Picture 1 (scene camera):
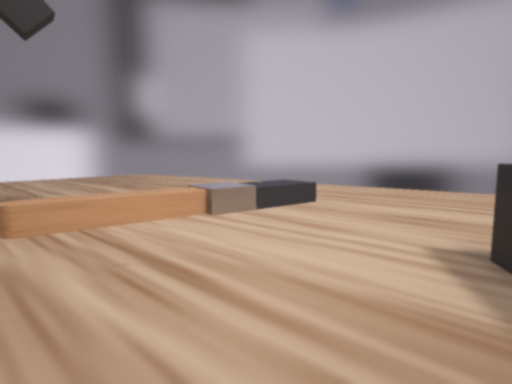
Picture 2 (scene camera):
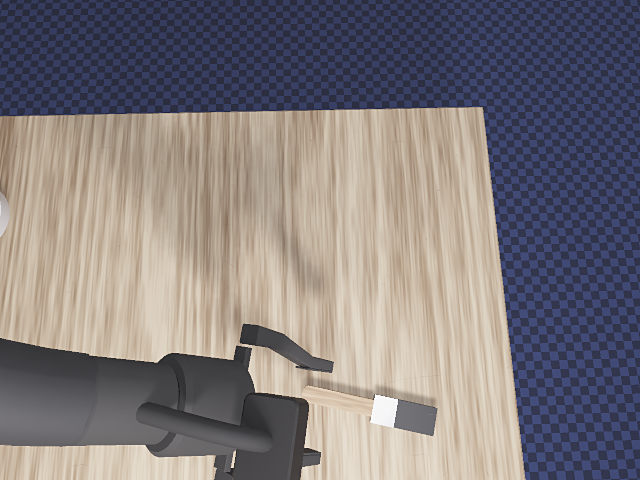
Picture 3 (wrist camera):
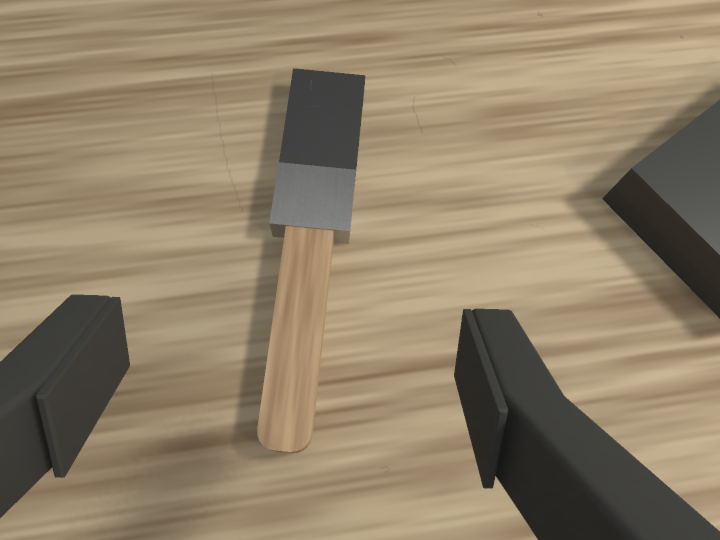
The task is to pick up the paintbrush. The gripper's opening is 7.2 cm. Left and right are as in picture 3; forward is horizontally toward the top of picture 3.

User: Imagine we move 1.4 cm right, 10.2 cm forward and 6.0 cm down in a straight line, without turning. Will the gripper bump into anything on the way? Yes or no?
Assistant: No
